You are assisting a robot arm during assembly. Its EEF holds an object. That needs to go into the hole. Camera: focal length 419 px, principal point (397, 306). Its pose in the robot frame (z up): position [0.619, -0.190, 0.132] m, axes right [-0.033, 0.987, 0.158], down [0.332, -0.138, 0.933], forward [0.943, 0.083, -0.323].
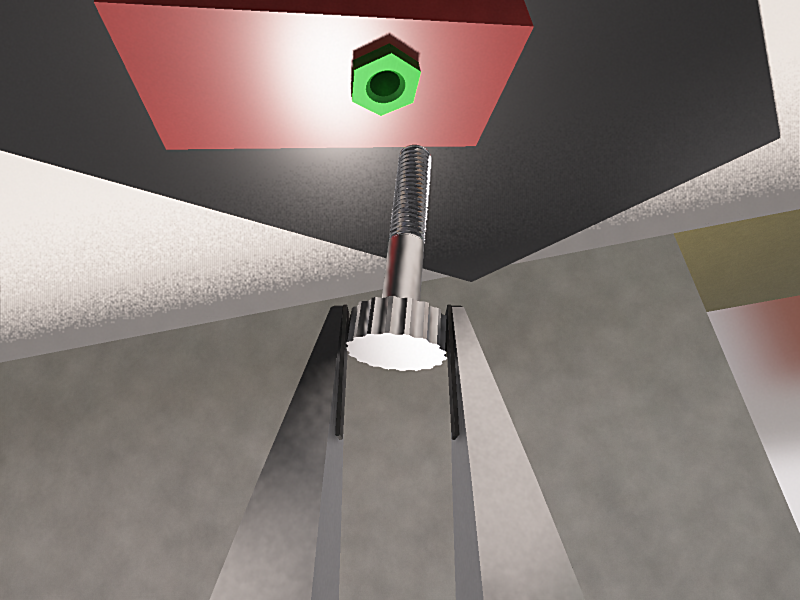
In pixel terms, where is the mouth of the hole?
(385, 87)
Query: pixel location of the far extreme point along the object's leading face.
(416, 168)
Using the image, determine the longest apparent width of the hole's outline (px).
31 px
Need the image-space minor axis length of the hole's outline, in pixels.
25 px
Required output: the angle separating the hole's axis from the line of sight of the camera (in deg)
44 degrees
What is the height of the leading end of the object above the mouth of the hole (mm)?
26.5 mm
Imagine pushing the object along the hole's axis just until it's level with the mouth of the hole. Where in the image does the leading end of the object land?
(397, 74)
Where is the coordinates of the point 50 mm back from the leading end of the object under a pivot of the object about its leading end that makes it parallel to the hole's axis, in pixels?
(456, 354)
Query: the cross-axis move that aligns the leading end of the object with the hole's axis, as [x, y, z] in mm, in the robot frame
[3.7, -3.2, 0.0]
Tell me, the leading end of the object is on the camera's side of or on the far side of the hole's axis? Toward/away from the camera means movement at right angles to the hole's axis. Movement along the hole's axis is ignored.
Camera's side
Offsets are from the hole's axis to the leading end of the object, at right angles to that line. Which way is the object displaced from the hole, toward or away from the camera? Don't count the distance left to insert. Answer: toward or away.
toward
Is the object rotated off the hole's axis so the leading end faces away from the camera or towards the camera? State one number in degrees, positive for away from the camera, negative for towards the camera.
10
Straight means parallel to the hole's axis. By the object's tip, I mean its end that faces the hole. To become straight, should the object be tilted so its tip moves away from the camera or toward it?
It should be tilted so its tip moves toward the camera.
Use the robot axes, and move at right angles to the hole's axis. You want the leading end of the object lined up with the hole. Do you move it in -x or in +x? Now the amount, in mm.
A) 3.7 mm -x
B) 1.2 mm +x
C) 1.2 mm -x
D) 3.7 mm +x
D
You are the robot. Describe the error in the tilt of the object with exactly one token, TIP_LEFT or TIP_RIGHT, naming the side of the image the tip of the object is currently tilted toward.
TIP_RIGHT
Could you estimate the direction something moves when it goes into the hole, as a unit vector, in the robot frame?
[0.00, 0.00, -1.00]
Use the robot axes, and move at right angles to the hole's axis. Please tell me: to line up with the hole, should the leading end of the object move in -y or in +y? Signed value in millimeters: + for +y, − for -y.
-3.2
